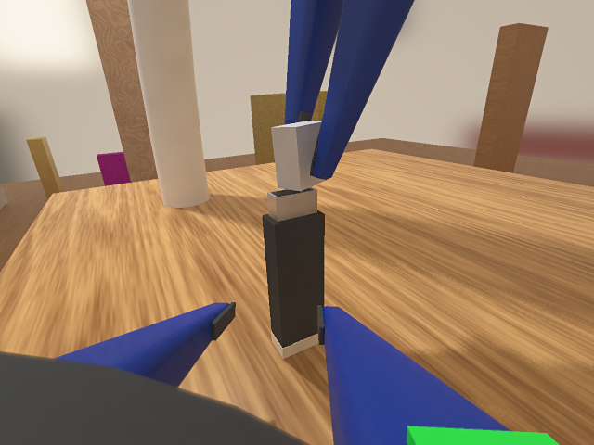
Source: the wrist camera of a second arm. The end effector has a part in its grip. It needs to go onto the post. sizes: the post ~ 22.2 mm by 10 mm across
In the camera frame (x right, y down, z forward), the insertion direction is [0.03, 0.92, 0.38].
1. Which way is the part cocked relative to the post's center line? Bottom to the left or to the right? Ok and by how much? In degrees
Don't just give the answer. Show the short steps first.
Bottom at x=306, y=182
20 mm back along its center line: x=303, y=141
If it were straight, that would be at x=305, y=140
The difference has a component of 2.2 px to the left
At about 2.15 px/mm, that's 2.2 / 2.15 = 1.0 mm
Its top leans asin(1.0 / 20) = 3° that way, so its bottom points to the right
Final answer: right, 3 degrees
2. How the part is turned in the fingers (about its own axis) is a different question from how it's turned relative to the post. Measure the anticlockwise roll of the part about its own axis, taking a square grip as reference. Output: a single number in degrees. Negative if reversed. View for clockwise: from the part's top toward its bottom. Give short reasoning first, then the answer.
Across its bottom, its midline runs from x=295, y=181 to x=318, y=184
Square in the fingers, that would run from x=299, y=180 to x=313, y=185
So it's rolled about 23° anticlockwise
Final answer: +23
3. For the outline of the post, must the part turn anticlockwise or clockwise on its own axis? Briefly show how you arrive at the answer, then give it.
Across its bottom, its midline runs from x=295, y=181 to x=318, y=184
Matched to the post, that would run from x=299, y=180 to x=313, y=185
So it's rolled about 23° anticlockwise
Final answer: clockwise
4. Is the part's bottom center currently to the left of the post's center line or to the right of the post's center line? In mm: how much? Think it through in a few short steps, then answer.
Bottom at x=306, y=182, post at x=292, y=191
Gap along the axis ≈ 3.0 mm
Pushed straight on, it lands at x=306, y=188
Its miss has a component of 14.2 px to the right
Scale that way ≈ 2.04 px/mm
Offset = 14.2 / 2.04 = 7.0 mm
Final answer: right, 7.0 mm
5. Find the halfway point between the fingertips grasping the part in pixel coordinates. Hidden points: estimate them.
x=303, y=171
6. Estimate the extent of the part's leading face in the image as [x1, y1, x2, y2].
[277, 175, 332, 191]
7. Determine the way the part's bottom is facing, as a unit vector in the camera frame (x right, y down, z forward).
[0.08, 0.92, 0.38]
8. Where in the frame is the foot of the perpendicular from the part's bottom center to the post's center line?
x=292, y=185
